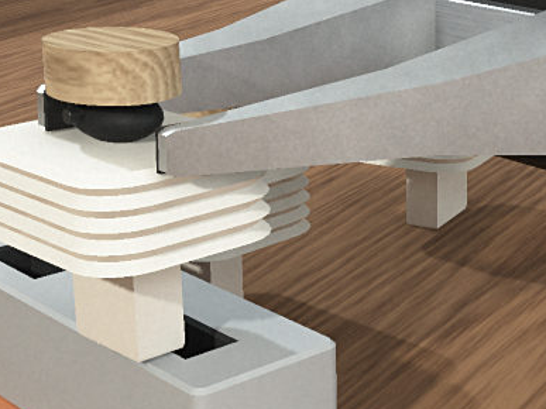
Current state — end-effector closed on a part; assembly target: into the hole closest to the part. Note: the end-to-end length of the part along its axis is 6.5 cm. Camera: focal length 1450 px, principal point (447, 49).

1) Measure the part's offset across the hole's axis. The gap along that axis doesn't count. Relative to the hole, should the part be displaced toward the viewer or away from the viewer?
Away from the viewer

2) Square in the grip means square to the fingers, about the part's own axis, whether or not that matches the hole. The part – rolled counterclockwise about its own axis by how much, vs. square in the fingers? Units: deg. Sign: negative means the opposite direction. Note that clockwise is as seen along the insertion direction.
0

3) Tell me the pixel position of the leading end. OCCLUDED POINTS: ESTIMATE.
(130, 340)

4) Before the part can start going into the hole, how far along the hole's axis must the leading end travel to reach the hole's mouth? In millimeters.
0.6 mm

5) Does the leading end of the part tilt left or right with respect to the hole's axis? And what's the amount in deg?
Right, 1°

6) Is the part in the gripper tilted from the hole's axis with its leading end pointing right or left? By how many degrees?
Right, 1°

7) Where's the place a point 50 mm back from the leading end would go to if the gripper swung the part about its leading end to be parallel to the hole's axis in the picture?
(119, 110)

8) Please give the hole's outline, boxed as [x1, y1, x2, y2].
[122, 308, 232, 356]

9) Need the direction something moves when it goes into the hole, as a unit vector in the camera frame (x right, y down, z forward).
[0.00, 0.98, 0.21]

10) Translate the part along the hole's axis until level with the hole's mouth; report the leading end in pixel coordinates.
(130, 343)

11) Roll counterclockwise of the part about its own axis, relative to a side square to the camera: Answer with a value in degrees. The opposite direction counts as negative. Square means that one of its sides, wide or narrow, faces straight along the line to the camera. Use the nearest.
31

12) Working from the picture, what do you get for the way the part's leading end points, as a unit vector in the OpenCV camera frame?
[0.02, 0.98, 0.18]

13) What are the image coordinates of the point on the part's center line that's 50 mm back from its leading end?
(114, 109)

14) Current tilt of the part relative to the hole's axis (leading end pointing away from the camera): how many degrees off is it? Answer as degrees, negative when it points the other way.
-2

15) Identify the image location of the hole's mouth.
(176, 331)

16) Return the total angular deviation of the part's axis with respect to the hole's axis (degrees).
2°
